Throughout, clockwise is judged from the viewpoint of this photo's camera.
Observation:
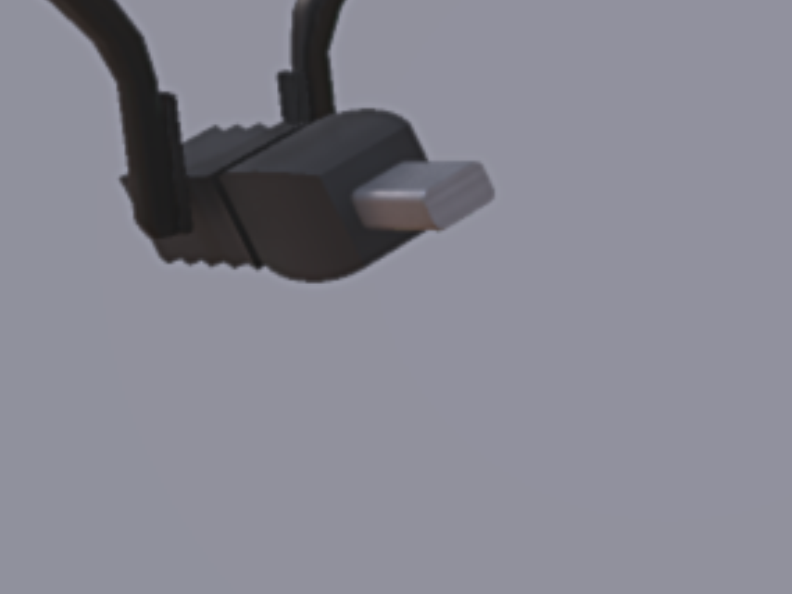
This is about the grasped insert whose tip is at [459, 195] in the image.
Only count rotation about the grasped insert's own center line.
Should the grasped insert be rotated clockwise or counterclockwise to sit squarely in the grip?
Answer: Clockwise
